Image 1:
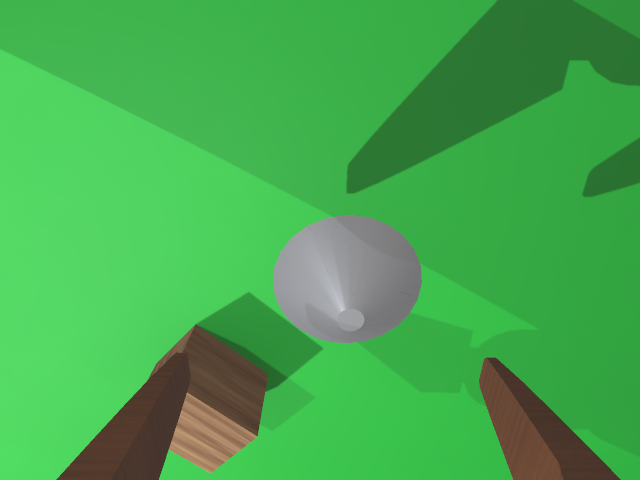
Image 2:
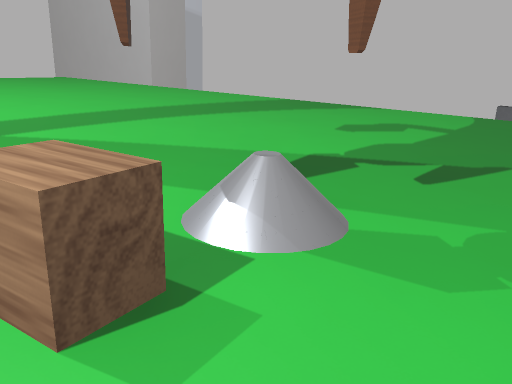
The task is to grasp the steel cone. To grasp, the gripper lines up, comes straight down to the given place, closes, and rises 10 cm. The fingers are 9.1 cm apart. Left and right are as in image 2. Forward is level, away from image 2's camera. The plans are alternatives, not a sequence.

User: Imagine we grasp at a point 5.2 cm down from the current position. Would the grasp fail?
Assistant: Yes.

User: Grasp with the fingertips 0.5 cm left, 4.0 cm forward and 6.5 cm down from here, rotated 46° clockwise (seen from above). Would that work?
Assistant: No

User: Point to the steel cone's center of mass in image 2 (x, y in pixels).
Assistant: (265, 199)
